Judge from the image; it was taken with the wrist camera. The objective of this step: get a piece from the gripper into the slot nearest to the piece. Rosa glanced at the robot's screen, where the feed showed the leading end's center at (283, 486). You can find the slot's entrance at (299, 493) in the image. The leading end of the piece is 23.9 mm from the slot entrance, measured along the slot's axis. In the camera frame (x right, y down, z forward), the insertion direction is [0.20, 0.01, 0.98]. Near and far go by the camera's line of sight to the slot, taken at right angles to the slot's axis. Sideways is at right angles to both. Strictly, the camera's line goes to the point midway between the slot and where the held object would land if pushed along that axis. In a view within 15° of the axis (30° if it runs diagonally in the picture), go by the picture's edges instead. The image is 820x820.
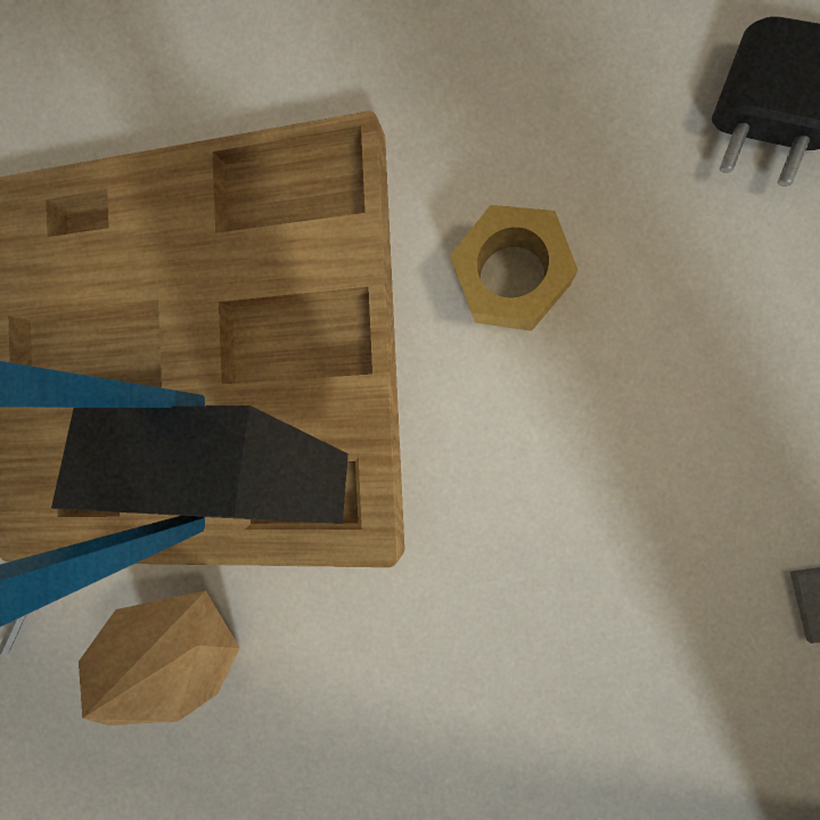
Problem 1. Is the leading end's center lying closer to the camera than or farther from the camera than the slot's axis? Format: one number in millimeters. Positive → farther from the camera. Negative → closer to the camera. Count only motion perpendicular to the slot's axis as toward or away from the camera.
-6.8
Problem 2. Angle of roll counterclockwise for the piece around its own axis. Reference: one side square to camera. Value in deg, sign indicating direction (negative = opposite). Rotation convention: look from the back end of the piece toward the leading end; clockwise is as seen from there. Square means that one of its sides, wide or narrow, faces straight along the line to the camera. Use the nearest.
9
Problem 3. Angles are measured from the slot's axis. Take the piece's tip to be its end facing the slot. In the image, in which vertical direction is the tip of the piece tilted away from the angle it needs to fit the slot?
Down
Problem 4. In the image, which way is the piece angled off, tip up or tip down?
Tip down
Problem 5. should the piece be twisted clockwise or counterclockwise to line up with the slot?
counterclockwise
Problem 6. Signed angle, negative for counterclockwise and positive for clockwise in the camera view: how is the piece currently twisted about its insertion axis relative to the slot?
3°
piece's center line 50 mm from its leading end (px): (193, 467)
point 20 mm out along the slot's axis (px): (276, 503)
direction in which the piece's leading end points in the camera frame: [0.20, 0.24, 0.95]
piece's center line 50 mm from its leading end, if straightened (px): (191, 516)
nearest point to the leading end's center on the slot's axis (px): (270, 505)
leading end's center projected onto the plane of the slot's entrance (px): (311, 477)
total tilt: 14 degrees
